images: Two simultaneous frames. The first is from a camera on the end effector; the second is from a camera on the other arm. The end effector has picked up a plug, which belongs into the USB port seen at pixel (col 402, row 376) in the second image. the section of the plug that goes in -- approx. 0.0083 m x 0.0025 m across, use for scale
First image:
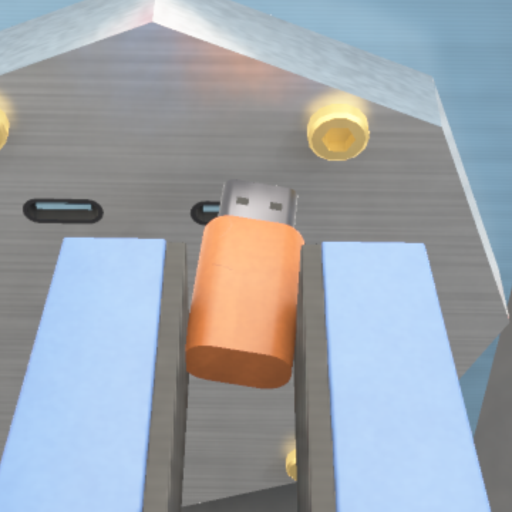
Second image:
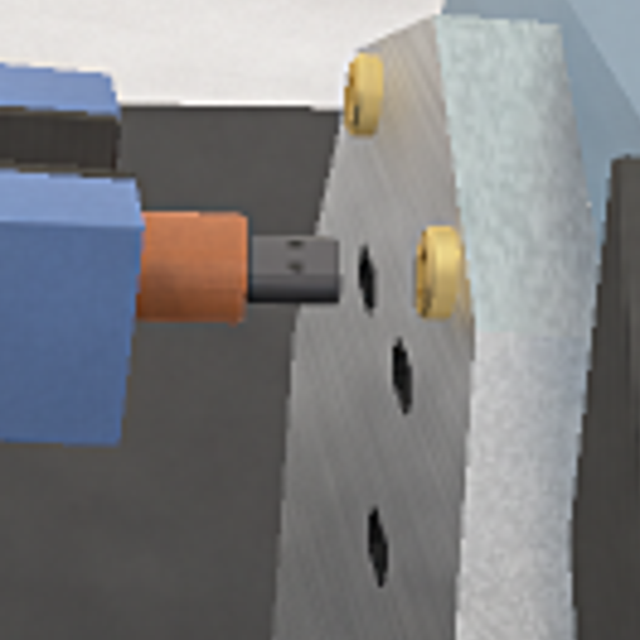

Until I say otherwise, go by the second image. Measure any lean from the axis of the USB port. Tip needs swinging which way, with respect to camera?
Away from the camera.
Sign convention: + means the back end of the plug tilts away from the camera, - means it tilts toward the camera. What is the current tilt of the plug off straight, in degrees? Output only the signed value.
+6.8
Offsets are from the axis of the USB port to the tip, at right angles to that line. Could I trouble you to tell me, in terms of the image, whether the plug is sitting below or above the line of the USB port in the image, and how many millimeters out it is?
Above, 8 mm
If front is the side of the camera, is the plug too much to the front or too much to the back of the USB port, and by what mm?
Too much to the front, 7 mm.
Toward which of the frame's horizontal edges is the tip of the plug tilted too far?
Toward the top edge
